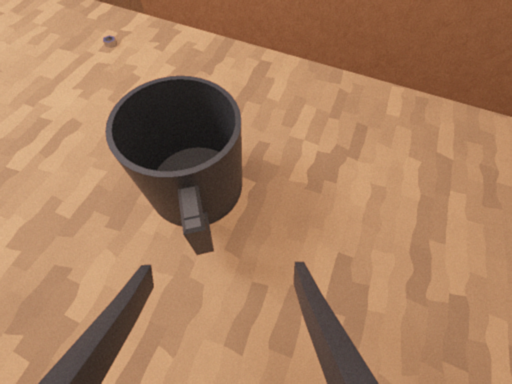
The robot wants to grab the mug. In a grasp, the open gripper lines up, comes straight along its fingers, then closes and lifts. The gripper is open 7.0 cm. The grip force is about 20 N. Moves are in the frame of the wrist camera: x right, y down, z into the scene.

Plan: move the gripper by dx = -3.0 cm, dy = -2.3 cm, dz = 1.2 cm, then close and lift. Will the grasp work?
Yes.

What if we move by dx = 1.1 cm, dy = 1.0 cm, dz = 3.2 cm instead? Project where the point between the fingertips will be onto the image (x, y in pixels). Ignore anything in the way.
(248, 273)

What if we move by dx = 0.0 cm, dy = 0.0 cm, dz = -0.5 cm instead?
(222, 277)

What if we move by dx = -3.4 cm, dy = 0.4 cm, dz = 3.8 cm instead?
(178, 261)

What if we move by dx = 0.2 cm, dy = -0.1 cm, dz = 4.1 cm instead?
(235, 252)
